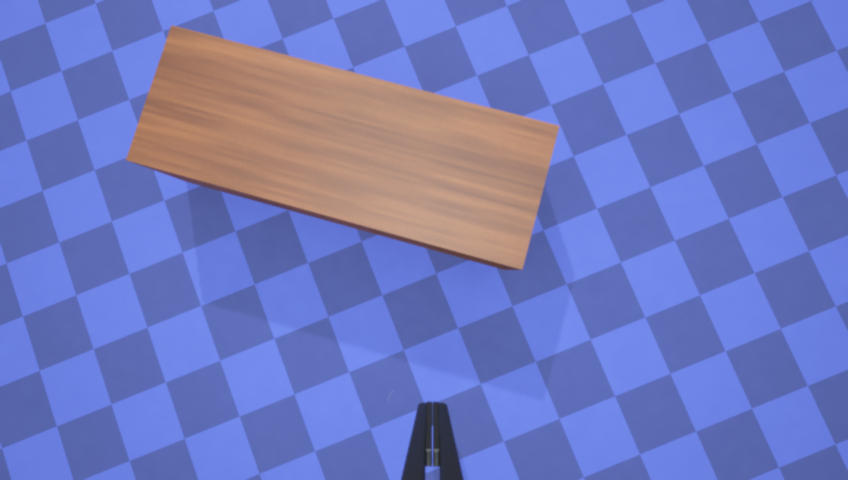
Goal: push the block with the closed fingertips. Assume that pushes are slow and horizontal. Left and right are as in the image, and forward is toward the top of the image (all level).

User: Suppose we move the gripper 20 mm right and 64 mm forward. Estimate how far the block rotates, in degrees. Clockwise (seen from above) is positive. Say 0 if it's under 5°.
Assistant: -14

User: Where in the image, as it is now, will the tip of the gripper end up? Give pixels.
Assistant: [493, 209]

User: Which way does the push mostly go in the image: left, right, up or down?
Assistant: up

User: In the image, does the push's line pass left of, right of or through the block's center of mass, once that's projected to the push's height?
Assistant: Right of it
